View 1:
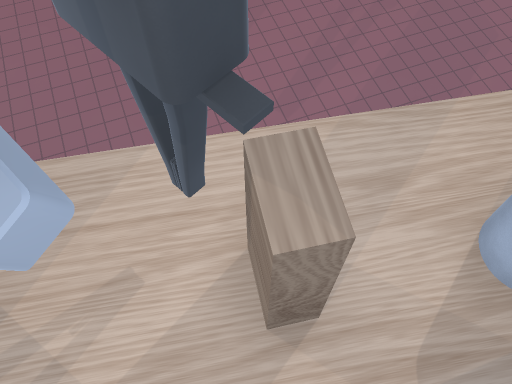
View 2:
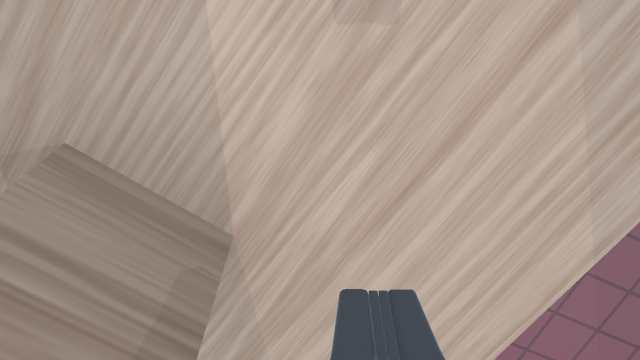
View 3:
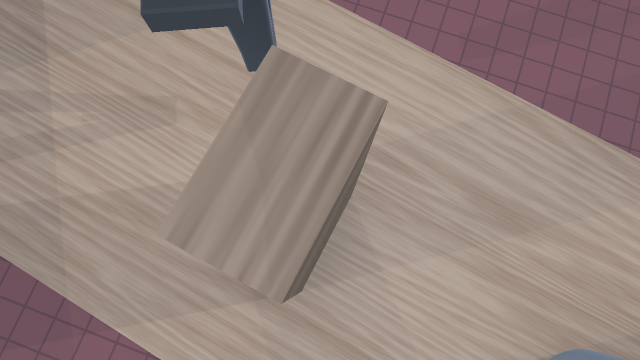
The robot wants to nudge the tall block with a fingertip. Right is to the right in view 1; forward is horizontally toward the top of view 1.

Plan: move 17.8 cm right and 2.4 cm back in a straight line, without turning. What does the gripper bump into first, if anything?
The tall block
